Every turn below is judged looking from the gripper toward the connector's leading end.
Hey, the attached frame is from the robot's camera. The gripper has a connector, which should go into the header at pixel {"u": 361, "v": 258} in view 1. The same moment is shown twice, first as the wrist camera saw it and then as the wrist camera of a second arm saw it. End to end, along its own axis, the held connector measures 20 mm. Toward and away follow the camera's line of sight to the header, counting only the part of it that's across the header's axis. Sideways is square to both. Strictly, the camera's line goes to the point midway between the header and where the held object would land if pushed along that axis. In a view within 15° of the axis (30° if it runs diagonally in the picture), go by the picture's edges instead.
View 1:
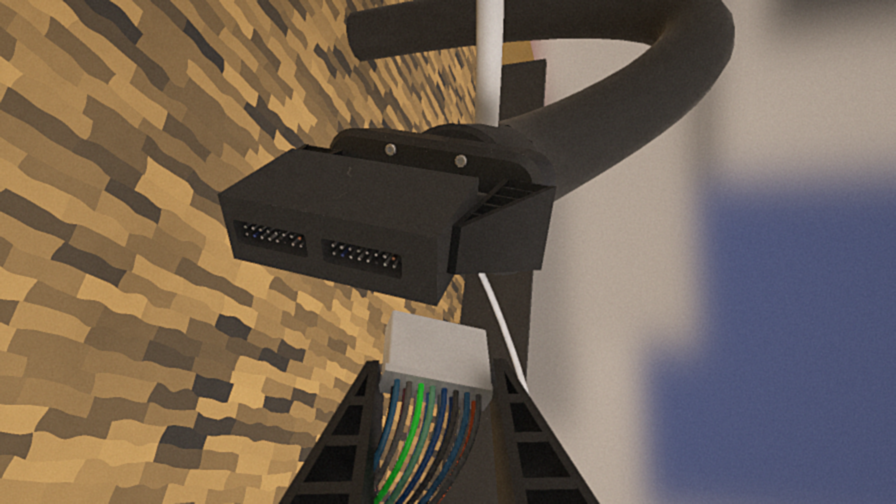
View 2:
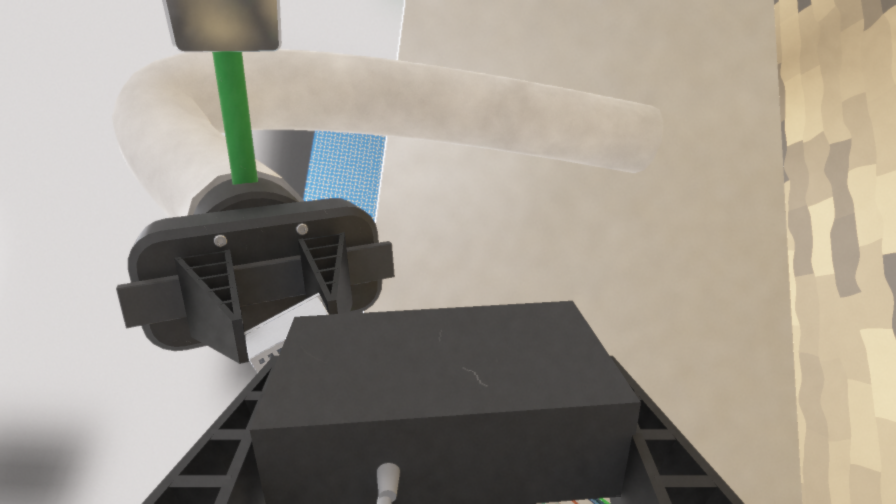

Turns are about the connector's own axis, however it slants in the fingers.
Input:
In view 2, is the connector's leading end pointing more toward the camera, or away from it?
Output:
Toward
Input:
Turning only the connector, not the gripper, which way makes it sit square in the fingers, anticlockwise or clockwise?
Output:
Anticlockwise
